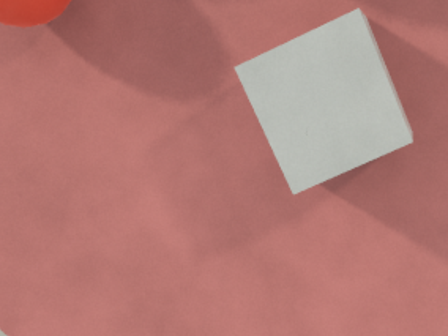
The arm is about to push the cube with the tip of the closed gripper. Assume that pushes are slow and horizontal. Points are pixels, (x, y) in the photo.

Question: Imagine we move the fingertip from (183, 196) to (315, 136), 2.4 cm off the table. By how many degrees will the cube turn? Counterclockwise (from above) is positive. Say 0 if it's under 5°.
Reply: 18
